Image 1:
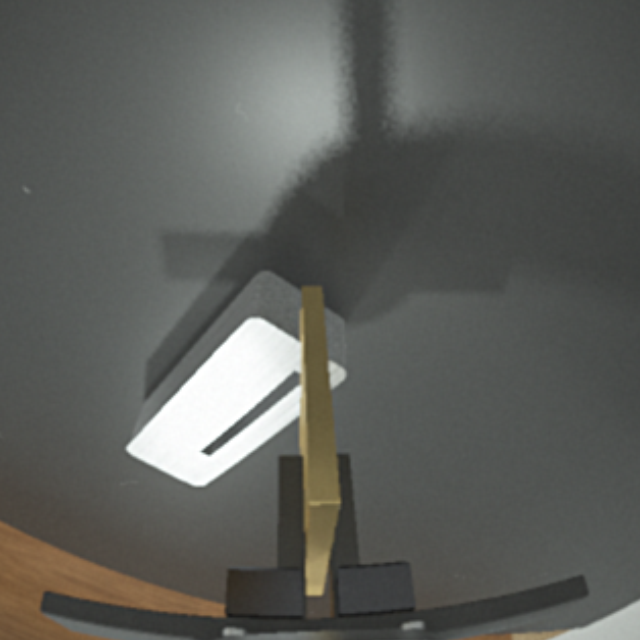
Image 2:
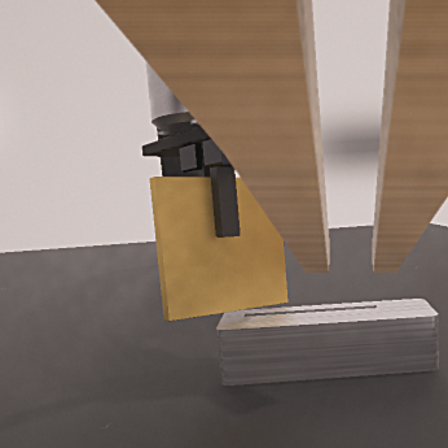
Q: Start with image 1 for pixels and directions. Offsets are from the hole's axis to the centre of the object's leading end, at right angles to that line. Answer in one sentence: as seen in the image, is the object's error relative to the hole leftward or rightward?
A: Its error is rightward.
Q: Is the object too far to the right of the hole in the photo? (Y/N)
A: Y
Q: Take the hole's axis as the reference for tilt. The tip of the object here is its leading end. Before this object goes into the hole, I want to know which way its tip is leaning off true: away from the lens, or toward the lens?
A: Toward the lens
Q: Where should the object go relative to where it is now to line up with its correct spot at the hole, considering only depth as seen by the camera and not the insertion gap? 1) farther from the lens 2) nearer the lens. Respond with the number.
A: 1
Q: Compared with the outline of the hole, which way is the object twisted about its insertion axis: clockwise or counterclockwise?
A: It's twisted counterclockwise.
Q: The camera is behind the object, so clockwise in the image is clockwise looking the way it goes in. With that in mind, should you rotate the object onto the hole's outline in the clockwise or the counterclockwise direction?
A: Rotate it in the clockwise direction.
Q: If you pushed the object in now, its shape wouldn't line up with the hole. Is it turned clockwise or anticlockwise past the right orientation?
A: It's turned anticlockwise past it.
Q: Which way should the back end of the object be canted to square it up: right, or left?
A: It should be canted left.
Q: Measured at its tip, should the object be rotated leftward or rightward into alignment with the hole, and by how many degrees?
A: Rightward, 5°
